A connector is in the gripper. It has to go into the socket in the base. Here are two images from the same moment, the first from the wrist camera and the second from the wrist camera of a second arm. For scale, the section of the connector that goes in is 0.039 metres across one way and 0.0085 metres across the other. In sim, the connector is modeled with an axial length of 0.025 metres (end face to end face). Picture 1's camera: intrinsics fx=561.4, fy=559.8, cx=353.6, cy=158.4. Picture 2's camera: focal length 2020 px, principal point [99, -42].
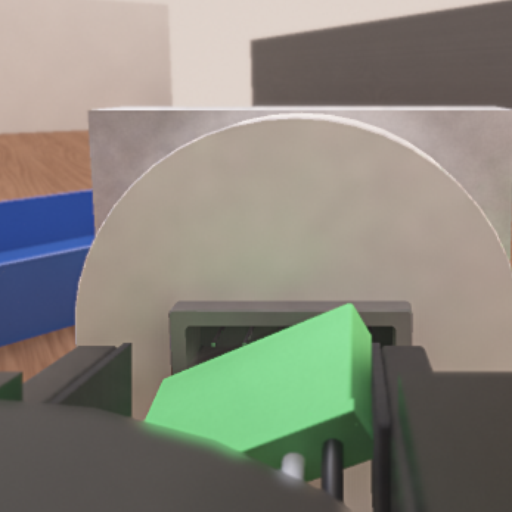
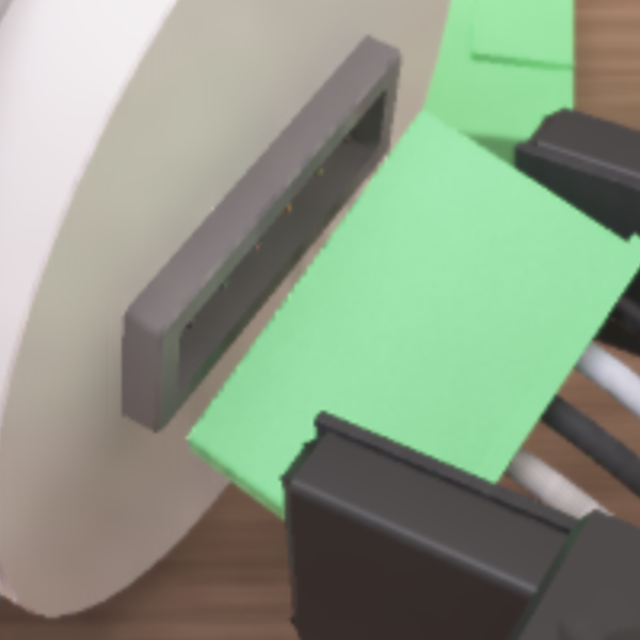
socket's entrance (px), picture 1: [290, 348]
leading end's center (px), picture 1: [265, 358]
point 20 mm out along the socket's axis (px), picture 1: [275, 409]
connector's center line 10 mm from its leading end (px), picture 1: [255, 400]
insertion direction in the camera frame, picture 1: [0.00, -0.13, 0.99]
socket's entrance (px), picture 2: [287, 233]
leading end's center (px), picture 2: [306, 277]
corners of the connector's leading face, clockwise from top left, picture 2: [423, 106], [417, 131], [188, 450], [185, 438]
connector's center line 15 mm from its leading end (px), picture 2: [439, 370]
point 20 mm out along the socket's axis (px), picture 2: [471, 323]
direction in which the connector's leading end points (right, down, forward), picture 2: [-0.80, -0.54, 0.28]
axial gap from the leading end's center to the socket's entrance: 5 mm
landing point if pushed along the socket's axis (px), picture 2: [265, 257]
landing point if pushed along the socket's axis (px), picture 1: [268, 347]
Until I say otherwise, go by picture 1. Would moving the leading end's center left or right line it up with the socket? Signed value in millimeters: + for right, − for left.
4
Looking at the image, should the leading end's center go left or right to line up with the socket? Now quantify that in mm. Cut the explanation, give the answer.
4 mm right
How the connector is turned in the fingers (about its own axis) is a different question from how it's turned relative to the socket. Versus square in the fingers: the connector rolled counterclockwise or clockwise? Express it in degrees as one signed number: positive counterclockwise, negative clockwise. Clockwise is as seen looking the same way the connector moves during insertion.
26
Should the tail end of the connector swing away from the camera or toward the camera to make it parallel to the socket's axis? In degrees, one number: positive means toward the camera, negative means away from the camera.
13
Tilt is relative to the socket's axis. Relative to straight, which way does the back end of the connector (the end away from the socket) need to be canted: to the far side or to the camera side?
Camera side
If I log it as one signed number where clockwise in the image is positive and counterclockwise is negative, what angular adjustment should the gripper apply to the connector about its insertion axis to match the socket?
26°
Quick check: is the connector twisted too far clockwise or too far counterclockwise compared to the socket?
counterclockwise
